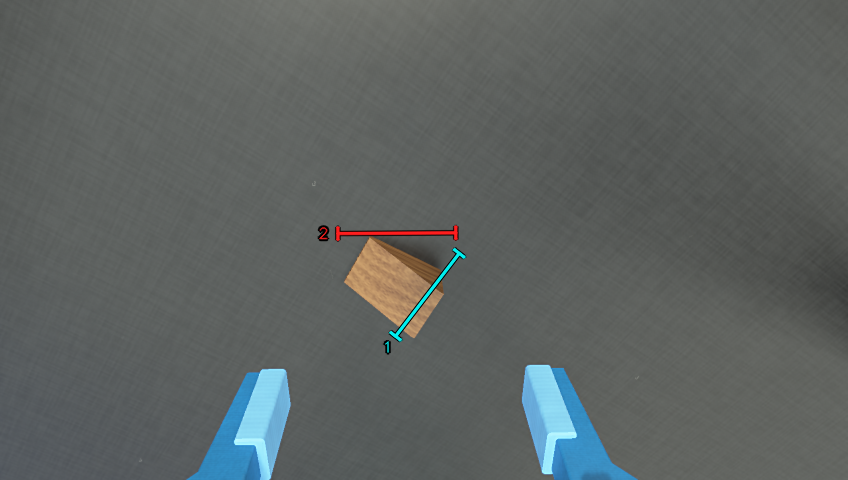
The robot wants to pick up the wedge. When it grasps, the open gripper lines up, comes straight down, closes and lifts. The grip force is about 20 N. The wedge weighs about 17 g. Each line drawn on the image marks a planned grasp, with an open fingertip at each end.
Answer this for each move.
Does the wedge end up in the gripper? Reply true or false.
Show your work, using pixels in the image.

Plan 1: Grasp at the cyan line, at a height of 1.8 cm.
Open fingertips: [395, 336] and [459, 253]
Way in: clear.
The fingers overlap it by 1.1 cm from their tips.
Width at the pads: 3.5 cm
Once gripped, the pads press on it head-on.
Weight: about 17 g
Center of mass: [402, 287], 1.5 cm horizontally from the middle of where it's gripped
The pads can hold that.
Answer: true
